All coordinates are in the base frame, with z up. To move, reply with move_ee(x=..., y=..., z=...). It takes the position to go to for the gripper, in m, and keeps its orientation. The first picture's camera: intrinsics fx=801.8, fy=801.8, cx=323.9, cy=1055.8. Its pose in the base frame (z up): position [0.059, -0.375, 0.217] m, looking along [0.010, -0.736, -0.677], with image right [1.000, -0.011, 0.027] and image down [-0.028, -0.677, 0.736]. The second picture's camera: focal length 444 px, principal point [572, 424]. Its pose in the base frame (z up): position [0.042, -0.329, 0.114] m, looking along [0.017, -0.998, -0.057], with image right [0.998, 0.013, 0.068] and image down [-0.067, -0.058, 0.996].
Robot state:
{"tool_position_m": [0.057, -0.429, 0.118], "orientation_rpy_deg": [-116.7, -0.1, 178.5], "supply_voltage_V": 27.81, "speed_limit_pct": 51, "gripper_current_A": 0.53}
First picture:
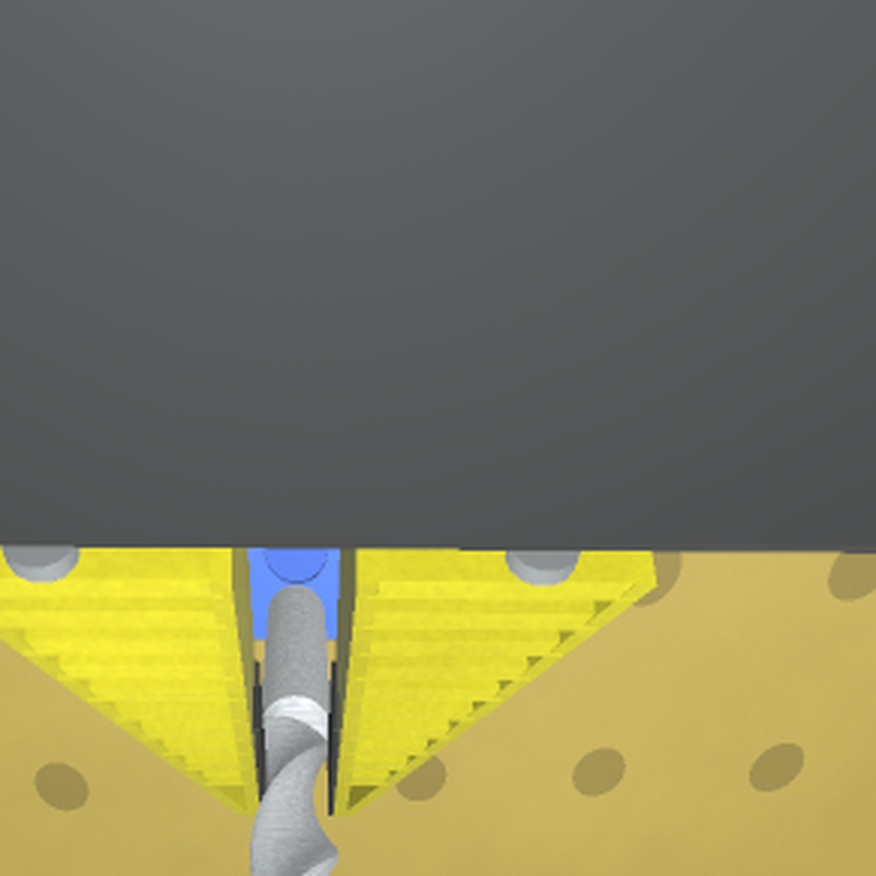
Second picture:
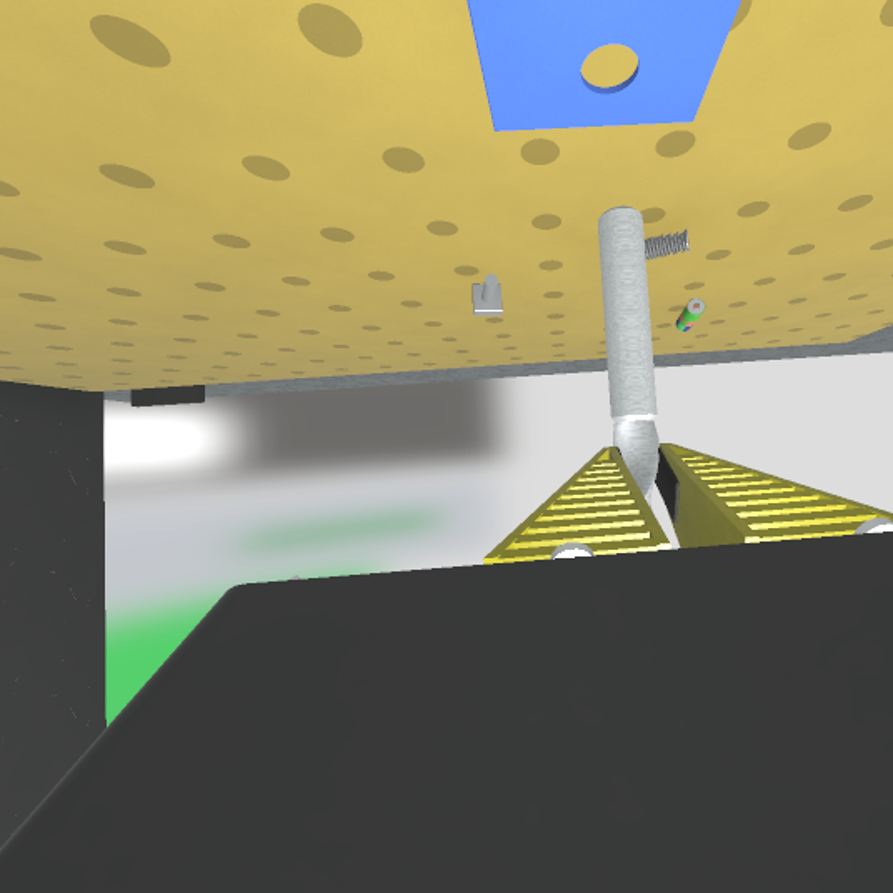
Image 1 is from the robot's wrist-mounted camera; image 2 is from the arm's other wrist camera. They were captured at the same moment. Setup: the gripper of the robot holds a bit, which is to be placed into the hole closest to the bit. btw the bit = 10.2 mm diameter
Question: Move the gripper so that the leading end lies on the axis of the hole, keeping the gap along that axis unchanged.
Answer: move_ee(x=0.057, y=-0.428, z=0.118)

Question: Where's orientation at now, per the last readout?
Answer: [-116.7, -0.1, 178.5]

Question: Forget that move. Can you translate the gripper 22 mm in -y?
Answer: move_ee(x=0.057, y=-0.451, z=0.118)
